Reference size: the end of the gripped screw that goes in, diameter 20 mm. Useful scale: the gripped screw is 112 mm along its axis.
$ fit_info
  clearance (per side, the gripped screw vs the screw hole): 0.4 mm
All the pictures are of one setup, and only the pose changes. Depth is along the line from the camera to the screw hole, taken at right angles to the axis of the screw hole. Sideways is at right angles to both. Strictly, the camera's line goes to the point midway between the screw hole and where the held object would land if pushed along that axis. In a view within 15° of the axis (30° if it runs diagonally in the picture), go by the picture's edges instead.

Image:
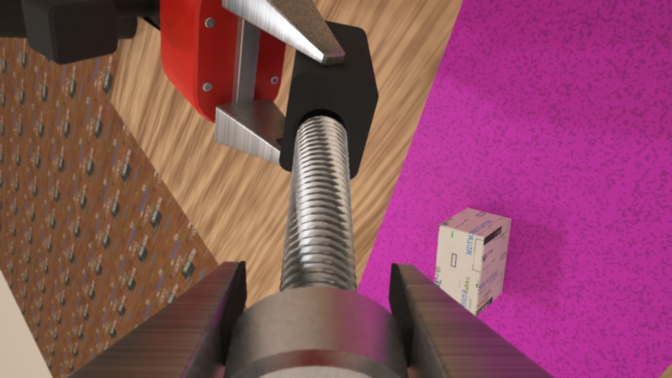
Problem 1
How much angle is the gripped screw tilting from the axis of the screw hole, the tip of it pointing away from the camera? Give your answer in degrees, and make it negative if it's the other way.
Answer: 1
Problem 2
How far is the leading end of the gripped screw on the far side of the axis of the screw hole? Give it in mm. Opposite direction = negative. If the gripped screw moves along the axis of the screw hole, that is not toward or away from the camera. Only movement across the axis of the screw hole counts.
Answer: -8

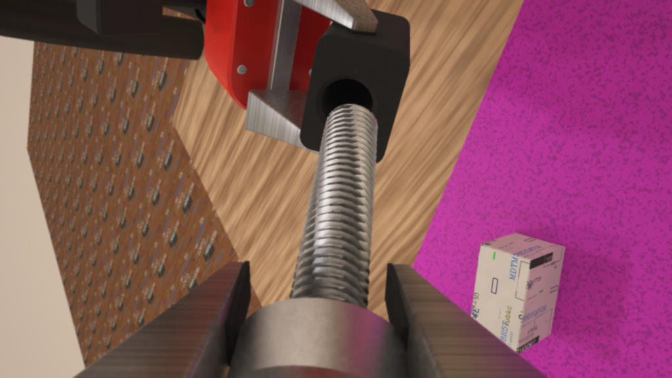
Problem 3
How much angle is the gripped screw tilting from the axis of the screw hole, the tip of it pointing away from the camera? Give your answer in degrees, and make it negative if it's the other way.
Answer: -9
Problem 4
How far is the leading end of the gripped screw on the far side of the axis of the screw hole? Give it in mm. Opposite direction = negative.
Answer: 3

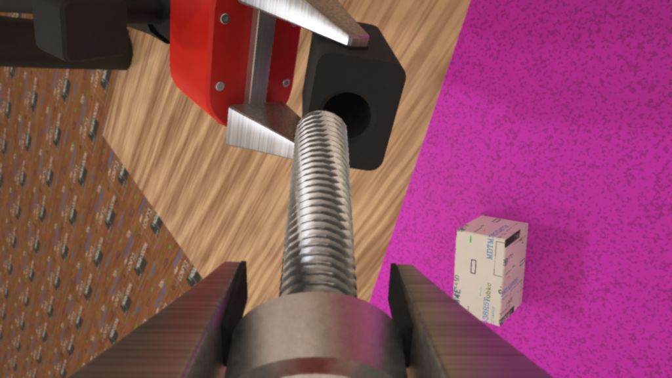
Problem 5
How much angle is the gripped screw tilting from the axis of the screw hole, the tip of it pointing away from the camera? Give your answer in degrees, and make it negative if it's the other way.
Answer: -6
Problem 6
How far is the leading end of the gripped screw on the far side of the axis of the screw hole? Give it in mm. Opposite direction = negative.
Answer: -2

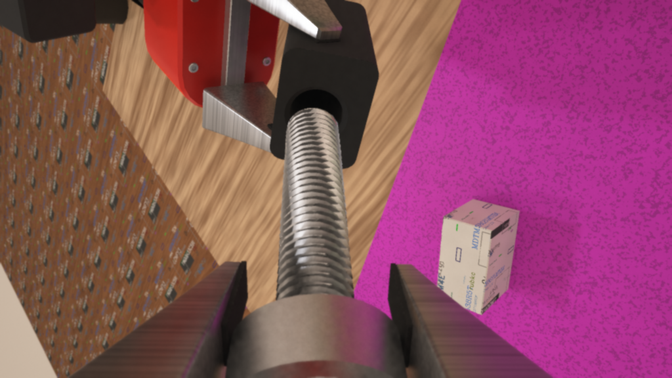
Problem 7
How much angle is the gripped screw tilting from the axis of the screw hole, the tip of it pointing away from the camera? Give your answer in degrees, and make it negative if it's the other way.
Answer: -1
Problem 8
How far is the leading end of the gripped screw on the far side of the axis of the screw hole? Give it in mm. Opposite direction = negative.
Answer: 2

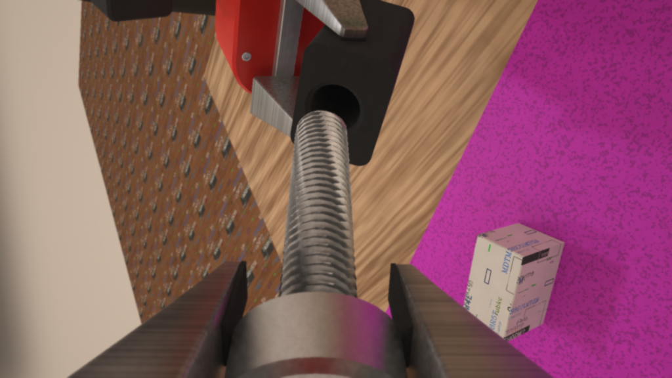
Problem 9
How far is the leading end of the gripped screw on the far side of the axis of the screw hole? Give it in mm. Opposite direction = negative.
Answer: 3

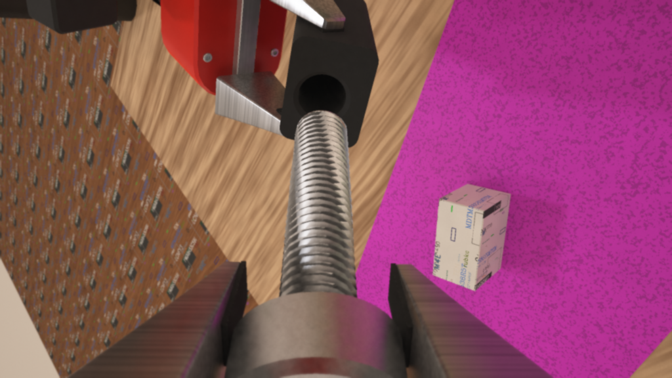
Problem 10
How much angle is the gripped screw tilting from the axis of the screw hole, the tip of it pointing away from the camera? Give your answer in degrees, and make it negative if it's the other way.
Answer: 0
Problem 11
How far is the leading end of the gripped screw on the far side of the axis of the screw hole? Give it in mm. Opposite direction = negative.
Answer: 0

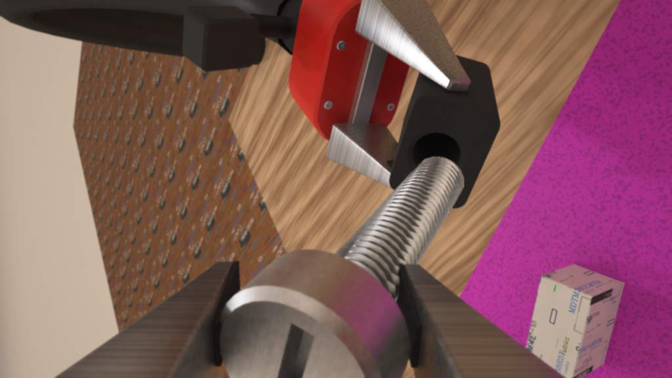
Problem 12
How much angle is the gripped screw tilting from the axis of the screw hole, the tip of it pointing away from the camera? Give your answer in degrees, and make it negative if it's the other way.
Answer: 7
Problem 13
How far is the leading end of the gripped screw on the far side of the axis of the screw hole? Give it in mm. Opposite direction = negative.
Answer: -2

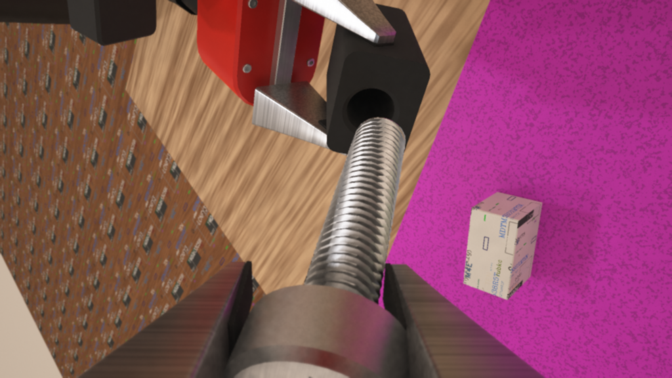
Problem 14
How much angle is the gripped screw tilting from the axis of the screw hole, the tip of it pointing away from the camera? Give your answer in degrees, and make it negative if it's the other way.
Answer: 4
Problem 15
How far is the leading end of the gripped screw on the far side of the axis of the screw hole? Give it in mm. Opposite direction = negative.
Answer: -2
